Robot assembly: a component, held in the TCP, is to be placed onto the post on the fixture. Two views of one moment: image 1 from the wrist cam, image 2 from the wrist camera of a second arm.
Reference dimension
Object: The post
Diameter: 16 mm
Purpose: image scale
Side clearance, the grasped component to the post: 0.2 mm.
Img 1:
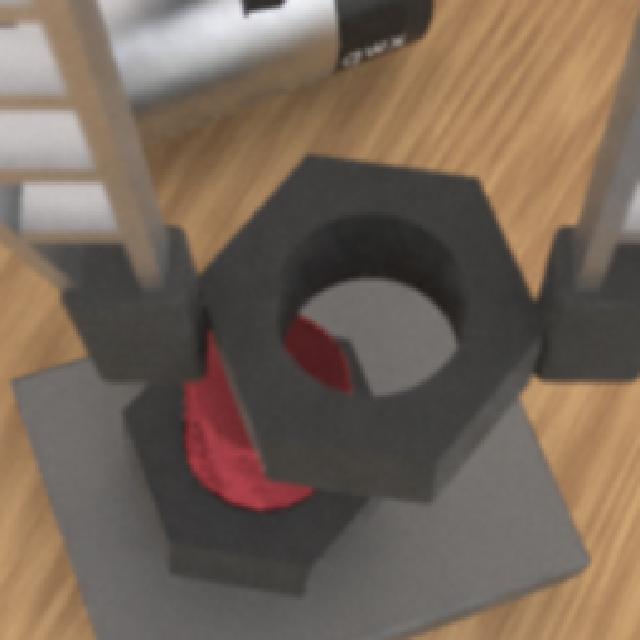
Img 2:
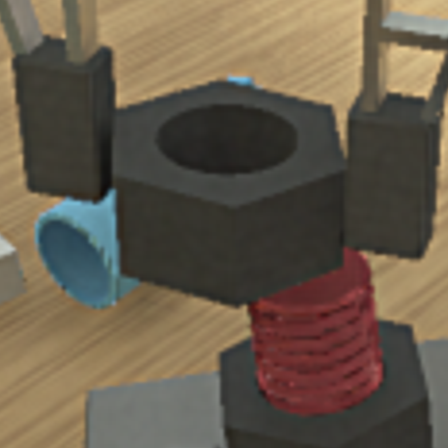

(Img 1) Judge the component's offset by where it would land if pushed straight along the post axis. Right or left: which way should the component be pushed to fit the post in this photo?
It should be pushed to the left.
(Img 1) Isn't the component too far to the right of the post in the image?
Yes
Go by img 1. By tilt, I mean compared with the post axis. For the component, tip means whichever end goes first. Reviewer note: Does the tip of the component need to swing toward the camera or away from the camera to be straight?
The tip needs to swing 3° toward the camera.
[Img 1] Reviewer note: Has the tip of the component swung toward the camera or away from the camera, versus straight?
The tip has swung 3° away from the camera.
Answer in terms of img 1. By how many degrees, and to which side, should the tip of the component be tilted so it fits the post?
6° to the left
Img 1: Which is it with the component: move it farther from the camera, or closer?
Move it closer to the camera, 2.3 mm.
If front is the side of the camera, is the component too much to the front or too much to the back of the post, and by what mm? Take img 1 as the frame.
Too much to the back, 2.3 mm.
